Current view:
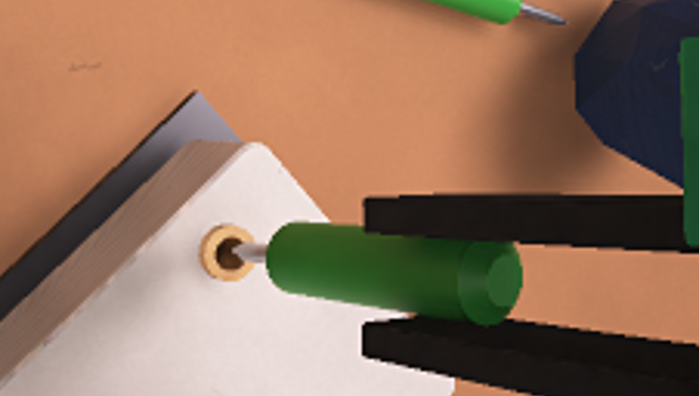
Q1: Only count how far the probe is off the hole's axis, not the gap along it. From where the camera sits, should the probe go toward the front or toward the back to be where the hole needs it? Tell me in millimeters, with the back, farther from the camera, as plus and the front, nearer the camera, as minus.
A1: +2.1 mm

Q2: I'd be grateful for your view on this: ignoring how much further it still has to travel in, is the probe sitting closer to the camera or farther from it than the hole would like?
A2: closer

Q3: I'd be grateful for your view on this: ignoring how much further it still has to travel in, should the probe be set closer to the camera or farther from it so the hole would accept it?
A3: farther

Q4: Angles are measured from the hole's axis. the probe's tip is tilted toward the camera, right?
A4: yes

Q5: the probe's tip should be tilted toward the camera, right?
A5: no

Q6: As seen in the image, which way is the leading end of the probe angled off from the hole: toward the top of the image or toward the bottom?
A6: bottom
